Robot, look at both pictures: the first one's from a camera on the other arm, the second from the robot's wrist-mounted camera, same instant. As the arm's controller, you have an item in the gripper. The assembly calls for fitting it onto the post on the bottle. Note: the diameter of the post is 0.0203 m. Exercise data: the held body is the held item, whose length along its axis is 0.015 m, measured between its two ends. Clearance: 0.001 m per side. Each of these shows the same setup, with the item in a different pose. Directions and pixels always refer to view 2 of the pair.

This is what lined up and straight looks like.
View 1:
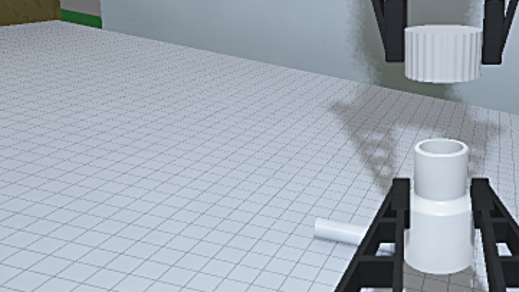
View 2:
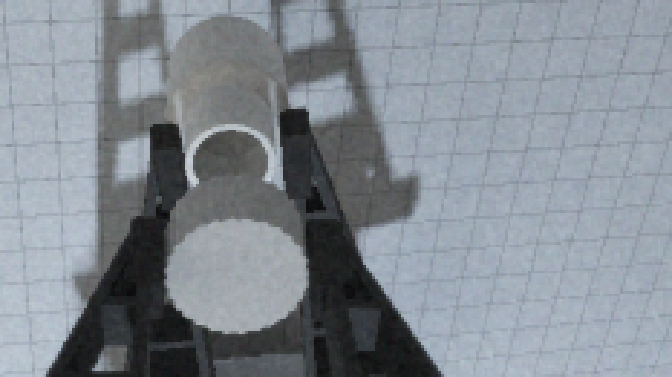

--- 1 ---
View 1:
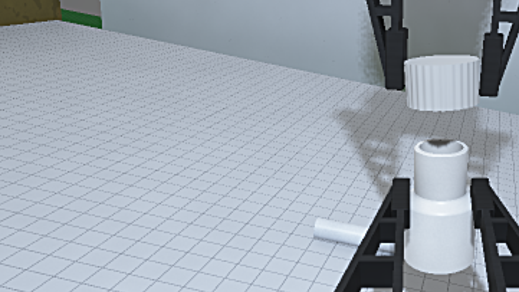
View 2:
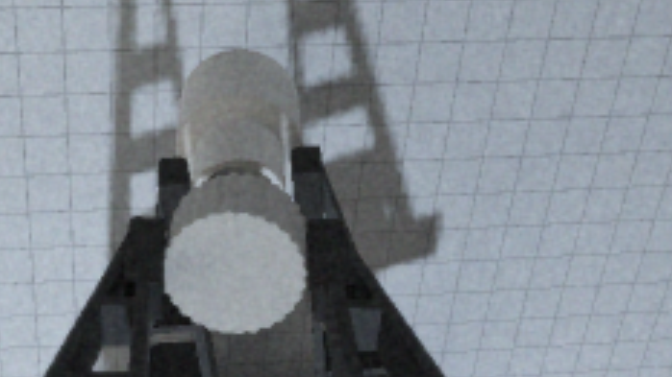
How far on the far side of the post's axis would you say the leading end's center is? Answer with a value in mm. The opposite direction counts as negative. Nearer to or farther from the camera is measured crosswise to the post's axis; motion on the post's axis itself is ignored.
-2.0
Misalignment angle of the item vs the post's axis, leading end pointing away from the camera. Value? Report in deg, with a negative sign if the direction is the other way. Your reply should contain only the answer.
2.2
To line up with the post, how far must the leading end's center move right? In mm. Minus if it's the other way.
-0.1
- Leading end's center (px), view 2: (238, 233)

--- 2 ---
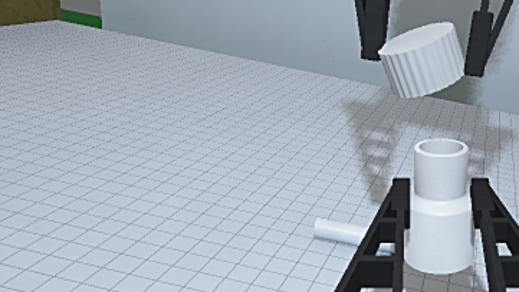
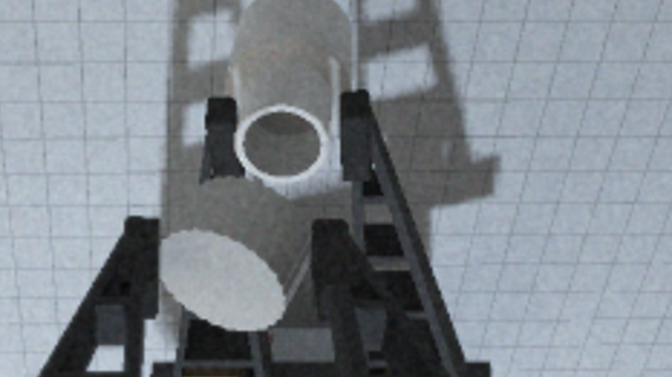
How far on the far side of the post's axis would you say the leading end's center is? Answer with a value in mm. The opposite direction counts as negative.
3.8
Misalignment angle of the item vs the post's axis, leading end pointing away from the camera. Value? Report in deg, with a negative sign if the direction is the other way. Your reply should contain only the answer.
-10.2
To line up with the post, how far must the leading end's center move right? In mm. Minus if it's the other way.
4.1
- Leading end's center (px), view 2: (250, 228)
